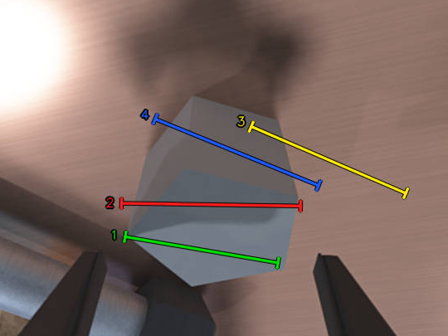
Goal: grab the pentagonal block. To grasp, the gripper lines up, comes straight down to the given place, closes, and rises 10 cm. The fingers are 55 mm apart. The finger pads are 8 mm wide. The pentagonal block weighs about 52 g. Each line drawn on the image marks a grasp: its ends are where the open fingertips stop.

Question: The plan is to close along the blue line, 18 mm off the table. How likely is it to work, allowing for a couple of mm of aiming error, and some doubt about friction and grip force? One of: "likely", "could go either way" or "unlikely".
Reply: likely
